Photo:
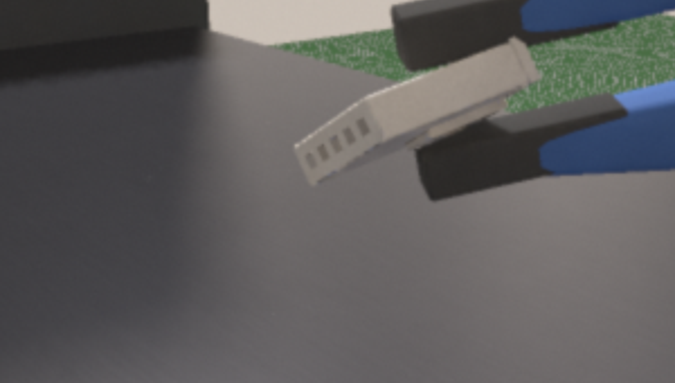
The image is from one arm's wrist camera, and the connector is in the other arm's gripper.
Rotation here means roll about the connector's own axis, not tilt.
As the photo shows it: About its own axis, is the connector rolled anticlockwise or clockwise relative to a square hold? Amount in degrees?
29° anticlockwise

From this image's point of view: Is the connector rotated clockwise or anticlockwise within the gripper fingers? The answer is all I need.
Anticlockwise

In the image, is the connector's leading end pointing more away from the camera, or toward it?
Toward

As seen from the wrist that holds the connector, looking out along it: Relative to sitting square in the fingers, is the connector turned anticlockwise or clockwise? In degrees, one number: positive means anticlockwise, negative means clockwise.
-29
